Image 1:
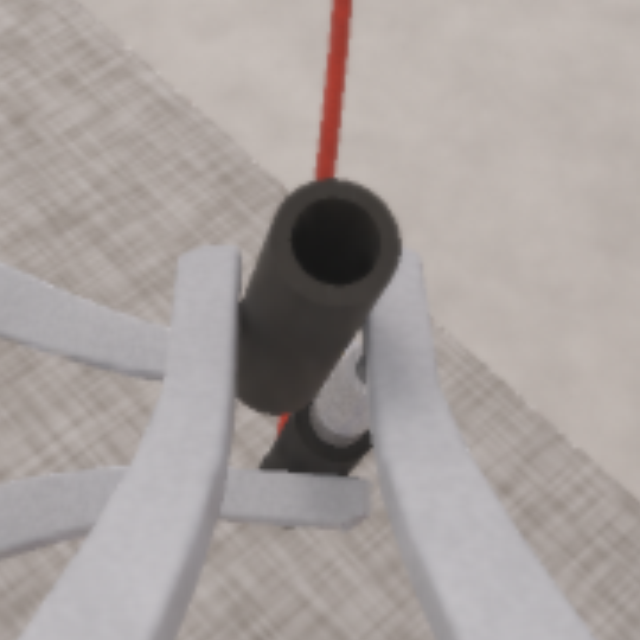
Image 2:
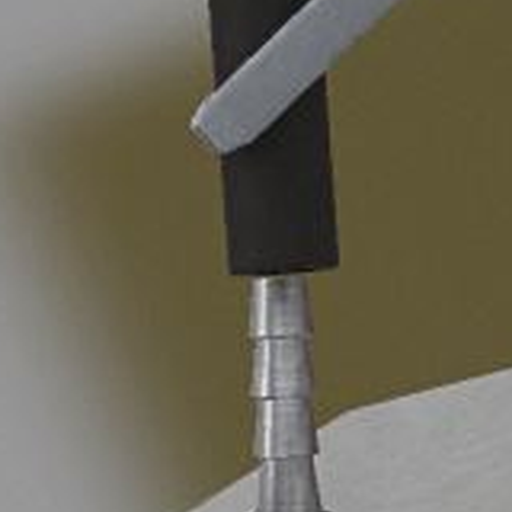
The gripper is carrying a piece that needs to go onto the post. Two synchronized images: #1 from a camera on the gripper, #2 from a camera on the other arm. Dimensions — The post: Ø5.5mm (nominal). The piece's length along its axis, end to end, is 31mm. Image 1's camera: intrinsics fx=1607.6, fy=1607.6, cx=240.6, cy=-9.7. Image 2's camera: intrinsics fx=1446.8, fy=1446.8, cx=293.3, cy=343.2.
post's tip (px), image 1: (371, 369)
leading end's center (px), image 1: (274, 363)
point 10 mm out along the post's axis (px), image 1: (391, 341)
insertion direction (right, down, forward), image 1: [-0.08, 0.43, 0.90]
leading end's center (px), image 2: (284, 272)
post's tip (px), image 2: (279, 278)
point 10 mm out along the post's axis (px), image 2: (274, 157)
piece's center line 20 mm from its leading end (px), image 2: (265, 13)
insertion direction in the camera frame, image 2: [0.04, 1.00, 0.02]
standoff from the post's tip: 0.03 cm
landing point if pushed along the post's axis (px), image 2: (284, 276)
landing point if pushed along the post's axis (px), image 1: (273, 364)
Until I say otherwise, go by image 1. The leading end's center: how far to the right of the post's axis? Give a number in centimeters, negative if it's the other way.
-0.81
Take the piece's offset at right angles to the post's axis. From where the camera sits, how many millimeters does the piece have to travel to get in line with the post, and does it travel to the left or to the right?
8.1 mm, to the right
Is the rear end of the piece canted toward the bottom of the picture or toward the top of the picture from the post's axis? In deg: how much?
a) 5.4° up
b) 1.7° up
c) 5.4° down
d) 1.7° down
b
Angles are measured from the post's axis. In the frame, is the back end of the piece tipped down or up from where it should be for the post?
up
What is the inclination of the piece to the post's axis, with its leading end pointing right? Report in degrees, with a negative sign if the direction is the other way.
-1.7
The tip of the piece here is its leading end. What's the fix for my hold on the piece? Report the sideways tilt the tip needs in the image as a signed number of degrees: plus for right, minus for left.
1.7°
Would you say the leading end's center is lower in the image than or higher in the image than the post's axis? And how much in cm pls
higher, 0.03 cm
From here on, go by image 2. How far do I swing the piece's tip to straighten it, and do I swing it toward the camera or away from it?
1.5°, away from the camera
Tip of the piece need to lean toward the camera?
No
